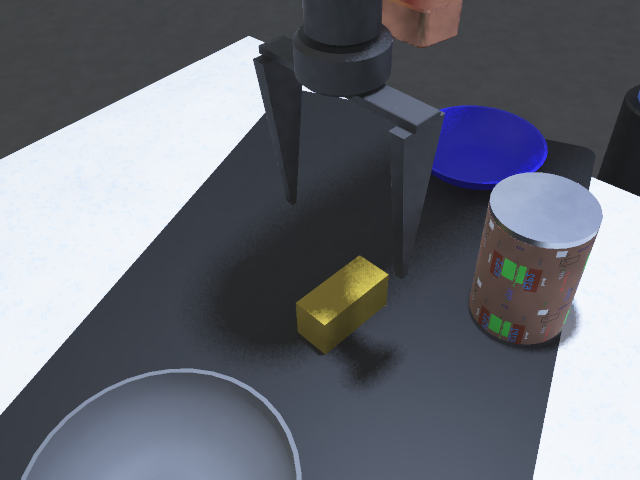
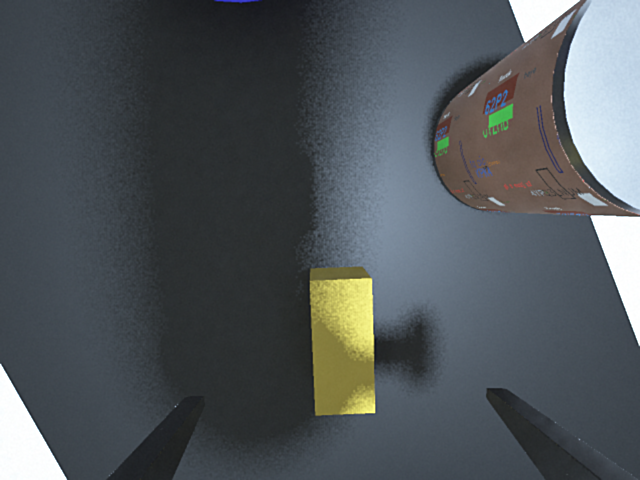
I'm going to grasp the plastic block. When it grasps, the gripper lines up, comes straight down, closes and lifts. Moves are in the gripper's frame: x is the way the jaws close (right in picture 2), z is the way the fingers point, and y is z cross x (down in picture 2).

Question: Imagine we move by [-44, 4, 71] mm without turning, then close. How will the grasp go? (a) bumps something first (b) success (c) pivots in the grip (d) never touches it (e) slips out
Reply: a

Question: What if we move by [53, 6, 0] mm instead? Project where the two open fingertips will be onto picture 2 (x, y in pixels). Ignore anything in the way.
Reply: [352, 411] and [629, 403]

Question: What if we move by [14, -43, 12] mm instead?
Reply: [246, 275] and [512, 269]

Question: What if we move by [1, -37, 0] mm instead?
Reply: [202, 301] and [492, 294]

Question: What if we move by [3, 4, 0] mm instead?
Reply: [213, 410] and [493, 402]

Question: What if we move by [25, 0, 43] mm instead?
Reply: [284, 350] and [495, 345]

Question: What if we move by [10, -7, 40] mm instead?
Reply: [250, 339] and [467, 333]

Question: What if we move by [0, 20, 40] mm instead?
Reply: [232, 395] and [445, 389]
